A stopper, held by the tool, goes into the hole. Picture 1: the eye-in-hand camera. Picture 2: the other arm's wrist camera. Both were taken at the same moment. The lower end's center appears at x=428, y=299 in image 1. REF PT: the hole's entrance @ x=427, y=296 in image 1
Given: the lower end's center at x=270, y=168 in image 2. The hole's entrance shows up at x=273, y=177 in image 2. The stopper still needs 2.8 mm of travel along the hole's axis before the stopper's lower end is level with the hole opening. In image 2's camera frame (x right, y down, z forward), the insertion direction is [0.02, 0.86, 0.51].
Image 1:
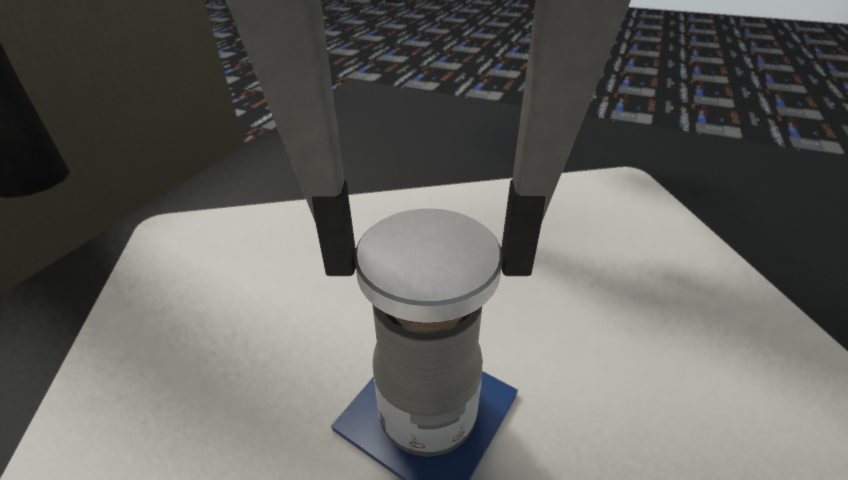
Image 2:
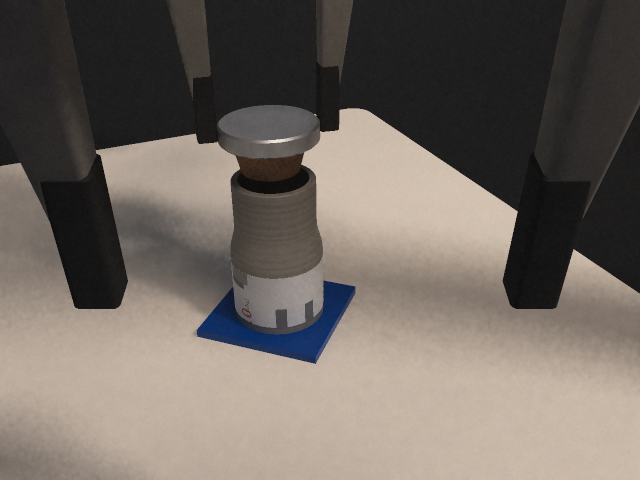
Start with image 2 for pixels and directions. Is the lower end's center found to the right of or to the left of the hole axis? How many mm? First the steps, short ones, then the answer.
Lower end at x=270, y=168, hole at x=273, y=177
Gap along the axis ≈ 2.8 mm
Pushed straight in, it lands at x=270, y=174
Its miss has a component of 2.1 px to the left
Scale that way ≈ 2.12 px/mm
Offset = 2.1 / 2.12 = 1.0 mm
So: left, 1.0 mm

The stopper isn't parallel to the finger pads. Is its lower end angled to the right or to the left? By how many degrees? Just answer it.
0°

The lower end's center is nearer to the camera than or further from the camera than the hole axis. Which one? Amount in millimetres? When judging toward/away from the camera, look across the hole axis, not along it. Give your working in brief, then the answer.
Image 2: lower end at x=270, y=168, hole at x=273, y=177
Image 1: lower end at x=428, y=299, hole at x=427, y=296
Let g be the gap along the axis, d the offset away from image 2's camera, and s the offset to the right in image 2
s ≈ -1.0 mm
In image 2 it looks 4.3 mm out along the axis: 0.91 g + 0.42 d = 4.3
In image 1 it looks -1.2 mm out along the axis: 0.69 g - 0.71 d + 0.11 s = -1.2
Solving: g = 2.8 mm, d = 4.2 mm
So: further, 4.2 mm

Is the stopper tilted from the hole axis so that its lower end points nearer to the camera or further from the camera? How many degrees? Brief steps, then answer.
Lower end at x=270, y=168
20 mm back along its center line: x=268, y=128
If it were straight, that would be at x=268, y=128
The difference has a component of 0.0 px further from the camera
At about 0.79 px/mm, that's 0.0 / 0.79 = 0.0 mm
Its upper end leans asin(0.0 / 20) = 0° that way
So: 0°

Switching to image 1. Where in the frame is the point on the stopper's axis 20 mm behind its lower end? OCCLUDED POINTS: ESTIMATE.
x=428, y=257

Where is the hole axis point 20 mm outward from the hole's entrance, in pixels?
x=427, y=254

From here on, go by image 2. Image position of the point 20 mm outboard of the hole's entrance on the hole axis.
x=271, y=137

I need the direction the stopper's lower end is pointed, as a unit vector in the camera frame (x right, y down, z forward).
[0.02, 0.86, 0.51]

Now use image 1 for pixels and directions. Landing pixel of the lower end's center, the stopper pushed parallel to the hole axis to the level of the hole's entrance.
x=428, y=305
